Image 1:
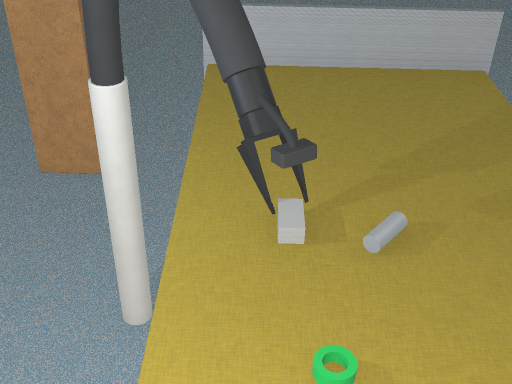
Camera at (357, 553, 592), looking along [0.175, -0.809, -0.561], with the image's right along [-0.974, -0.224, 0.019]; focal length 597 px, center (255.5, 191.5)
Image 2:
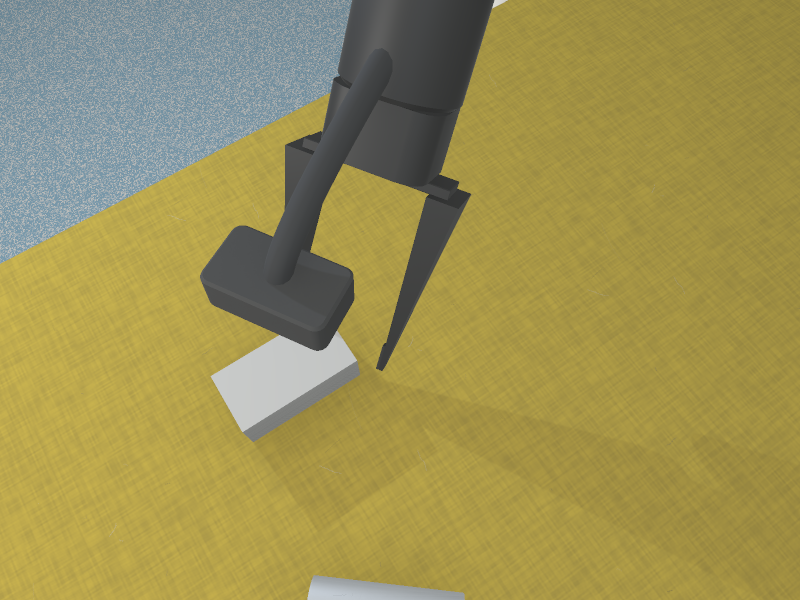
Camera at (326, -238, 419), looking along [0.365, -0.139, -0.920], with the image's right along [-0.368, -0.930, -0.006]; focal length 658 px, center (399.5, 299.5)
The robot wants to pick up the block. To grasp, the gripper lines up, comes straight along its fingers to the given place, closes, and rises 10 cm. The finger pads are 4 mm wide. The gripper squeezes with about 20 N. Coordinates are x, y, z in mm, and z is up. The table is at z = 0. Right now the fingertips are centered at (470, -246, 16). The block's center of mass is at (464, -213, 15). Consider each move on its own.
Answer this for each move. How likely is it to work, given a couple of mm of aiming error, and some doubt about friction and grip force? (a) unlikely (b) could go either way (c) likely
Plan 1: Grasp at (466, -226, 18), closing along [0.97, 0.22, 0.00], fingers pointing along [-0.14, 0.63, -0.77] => c
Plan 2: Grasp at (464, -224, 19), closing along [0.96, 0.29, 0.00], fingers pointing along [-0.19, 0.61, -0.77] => c
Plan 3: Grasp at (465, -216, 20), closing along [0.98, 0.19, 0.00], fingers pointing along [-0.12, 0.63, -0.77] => c
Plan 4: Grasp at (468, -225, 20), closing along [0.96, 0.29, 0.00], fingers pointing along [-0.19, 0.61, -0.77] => c
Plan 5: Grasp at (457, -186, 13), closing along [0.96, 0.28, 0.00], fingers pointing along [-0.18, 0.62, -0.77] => c
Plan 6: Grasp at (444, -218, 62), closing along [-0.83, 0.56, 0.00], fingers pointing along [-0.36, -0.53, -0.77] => a
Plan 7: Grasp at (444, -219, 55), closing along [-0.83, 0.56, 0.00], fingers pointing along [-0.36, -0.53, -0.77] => a
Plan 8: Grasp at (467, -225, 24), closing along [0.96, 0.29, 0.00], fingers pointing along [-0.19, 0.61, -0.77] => c
